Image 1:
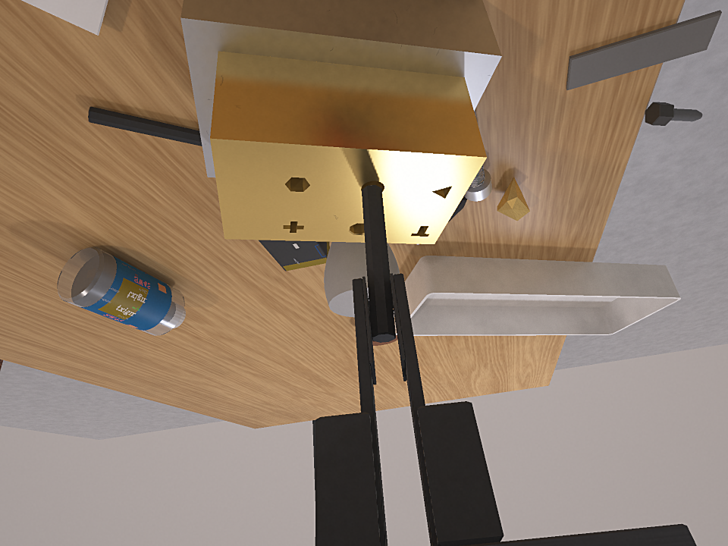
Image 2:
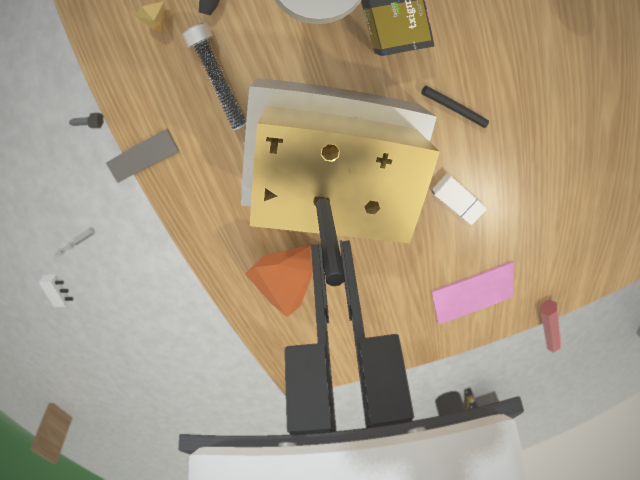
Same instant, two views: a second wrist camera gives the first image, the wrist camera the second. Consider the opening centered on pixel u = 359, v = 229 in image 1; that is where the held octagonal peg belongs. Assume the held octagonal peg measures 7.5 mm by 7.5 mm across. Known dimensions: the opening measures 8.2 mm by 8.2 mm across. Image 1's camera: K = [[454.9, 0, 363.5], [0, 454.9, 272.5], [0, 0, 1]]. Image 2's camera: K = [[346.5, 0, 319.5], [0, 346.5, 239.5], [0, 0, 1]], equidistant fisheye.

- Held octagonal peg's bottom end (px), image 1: x=371, y=191
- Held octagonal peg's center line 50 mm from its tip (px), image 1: x=381, y=313
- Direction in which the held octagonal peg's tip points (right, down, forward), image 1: [-0.05, -0.86, 0.50]
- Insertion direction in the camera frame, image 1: [-0.09, -0.88, 0.46]
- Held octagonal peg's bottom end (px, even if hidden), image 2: x=322, y=204
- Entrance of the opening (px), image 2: x=330, y=152
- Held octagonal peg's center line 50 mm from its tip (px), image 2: x=333, y=266
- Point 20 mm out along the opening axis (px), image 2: x=333, y=167
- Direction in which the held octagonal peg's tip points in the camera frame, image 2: [-0.08, -0.59, 0.80]
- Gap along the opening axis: 1.8 mm
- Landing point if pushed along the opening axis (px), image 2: x=322, y=202
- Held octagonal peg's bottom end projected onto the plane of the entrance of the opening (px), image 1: x=371, y=187

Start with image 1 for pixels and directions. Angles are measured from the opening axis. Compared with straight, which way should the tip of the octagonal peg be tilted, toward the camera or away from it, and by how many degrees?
Toward the camera, 2.4°

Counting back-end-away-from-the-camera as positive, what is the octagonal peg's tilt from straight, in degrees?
-2.4 degrees

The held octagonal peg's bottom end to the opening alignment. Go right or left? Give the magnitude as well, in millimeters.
Left, 6.4 mm

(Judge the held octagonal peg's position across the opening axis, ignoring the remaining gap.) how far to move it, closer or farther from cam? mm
farther, 27.6 mm

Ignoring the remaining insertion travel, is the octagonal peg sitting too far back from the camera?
No.

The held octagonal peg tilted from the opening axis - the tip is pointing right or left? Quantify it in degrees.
Right, 1.8 degrees

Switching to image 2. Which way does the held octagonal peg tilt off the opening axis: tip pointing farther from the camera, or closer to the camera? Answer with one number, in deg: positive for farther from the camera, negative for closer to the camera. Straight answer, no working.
-2.4

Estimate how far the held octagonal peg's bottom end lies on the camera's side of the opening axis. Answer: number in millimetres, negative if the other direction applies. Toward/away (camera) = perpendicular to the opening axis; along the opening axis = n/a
-27.3

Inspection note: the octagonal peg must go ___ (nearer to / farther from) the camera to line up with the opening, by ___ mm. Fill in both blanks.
Nearer to, 27.3 mm
